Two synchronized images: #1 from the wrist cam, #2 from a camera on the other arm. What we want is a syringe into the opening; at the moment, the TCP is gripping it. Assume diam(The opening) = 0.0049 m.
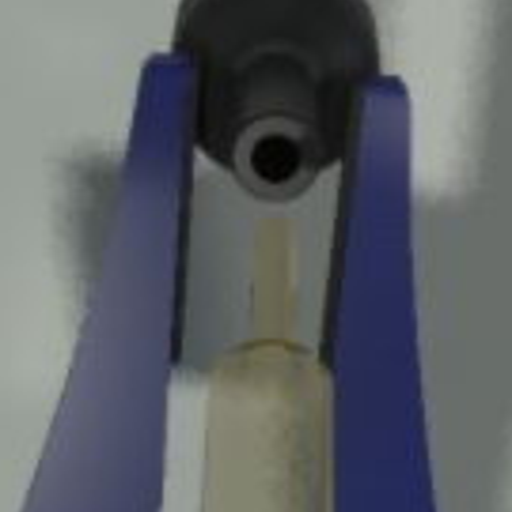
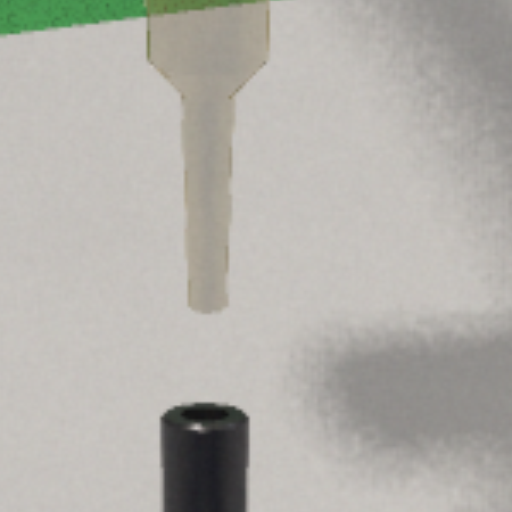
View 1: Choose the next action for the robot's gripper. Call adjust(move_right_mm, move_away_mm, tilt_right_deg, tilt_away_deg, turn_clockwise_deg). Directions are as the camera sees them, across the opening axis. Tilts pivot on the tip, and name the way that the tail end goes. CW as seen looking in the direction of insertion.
adjust(0.0, -3.0, 1, -13, 0)
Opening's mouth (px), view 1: (275, 158)
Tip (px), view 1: (275, 232)
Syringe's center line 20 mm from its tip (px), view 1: (271, 370)
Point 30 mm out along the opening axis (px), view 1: (276, 281)
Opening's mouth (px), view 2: (204, 414)
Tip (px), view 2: (207, 305)
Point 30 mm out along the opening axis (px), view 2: (204, 92)
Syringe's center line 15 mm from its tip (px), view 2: (207, 145)
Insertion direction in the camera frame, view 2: [0.00, 0.91, 0.42]
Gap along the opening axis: 11.5 mm
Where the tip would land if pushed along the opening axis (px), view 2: (207, 422)
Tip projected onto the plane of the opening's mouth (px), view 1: (275, 189)

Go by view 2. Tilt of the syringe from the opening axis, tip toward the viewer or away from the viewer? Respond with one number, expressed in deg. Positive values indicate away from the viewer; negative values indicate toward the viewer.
13
